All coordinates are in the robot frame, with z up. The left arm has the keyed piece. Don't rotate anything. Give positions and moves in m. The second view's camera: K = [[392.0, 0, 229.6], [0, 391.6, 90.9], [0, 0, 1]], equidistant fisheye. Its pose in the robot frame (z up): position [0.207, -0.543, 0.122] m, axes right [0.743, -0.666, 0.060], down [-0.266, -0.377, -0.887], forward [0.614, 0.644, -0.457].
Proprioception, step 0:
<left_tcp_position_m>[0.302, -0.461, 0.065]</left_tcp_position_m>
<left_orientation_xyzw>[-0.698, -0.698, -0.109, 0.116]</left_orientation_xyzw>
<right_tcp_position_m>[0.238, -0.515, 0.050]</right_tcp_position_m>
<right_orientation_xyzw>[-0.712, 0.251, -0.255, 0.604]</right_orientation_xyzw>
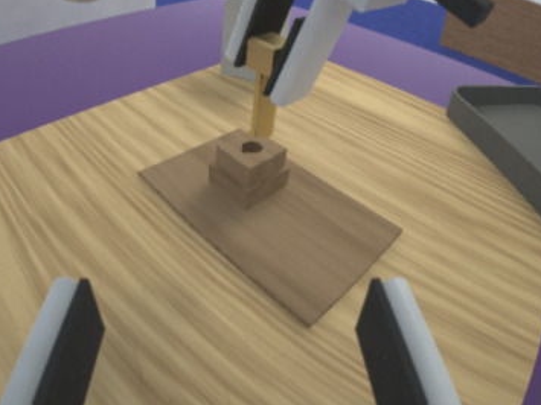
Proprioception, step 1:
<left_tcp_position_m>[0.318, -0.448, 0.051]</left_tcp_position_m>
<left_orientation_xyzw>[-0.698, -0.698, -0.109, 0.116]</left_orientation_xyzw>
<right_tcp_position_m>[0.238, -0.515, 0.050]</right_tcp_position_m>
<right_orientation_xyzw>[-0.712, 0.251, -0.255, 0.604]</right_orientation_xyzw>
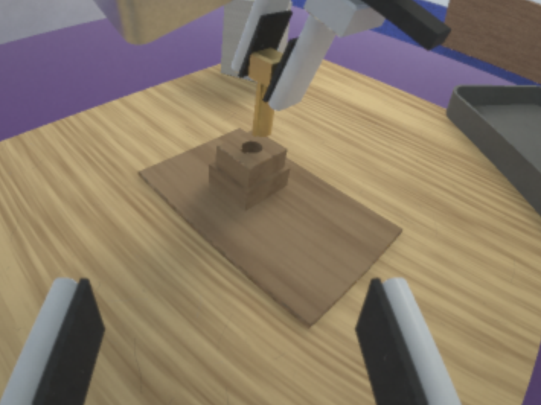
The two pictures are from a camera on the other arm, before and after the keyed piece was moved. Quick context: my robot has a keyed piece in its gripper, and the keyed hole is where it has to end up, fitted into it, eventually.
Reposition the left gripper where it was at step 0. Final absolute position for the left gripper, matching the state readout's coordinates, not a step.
[0.302, -0.461, 0.065]
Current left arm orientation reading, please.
[-0.698, -0.698, -0.109, 0.116]
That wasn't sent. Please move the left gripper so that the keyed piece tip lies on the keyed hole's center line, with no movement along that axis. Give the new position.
[0.313, -0.448, 0.051]
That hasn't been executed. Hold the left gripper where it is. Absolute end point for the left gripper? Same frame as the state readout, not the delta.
[0.318, -0.448, 0.051]
